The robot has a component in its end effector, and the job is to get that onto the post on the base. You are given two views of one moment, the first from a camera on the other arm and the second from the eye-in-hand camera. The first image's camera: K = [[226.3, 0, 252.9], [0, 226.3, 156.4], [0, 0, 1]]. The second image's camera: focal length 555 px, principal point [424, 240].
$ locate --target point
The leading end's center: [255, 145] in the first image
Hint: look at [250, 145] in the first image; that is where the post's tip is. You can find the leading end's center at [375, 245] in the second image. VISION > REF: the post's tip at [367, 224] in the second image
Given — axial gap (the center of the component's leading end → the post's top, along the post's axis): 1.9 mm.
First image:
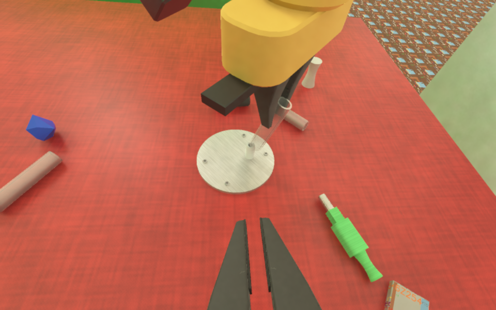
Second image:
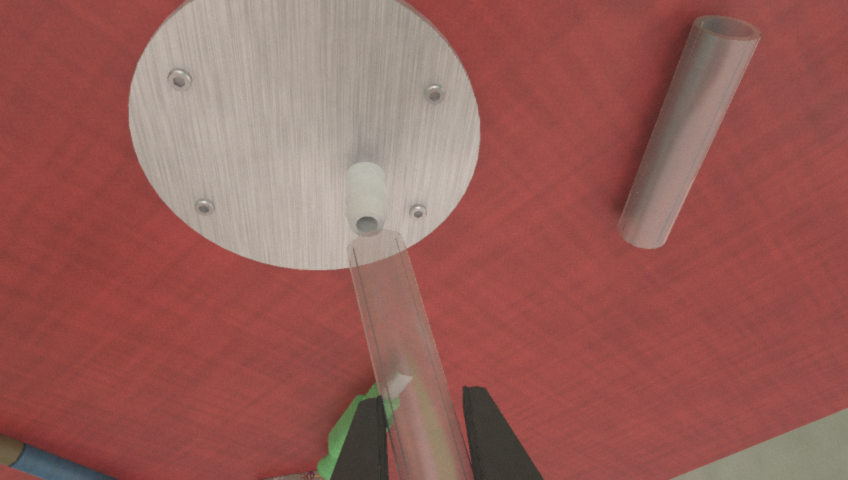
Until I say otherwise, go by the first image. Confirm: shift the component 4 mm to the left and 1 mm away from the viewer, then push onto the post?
Not yet. Tilt the component's tail end 18 degrees to the left, pivoting on its leading end. Then make that move, and slide it straight on.
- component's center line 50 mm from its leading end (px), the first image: [281, 107]
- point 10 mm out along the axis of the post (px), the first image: [251, 137]
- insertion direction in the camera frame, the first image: [-0.08, 0.59, 0.80]
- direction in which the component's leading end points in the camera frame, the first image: [-0.38, 0.53, 0.76]
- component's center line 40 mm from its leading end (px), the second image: [425, 432]
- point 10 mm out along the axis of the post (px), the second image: [368, 258]
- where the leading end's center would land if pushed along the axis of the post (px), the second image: [374, 239]
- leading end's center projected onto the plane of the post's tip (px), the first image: [255, 146]
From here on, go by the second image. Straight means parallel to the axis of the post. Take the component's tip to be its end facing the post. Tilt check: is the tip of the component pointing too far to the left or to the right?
left
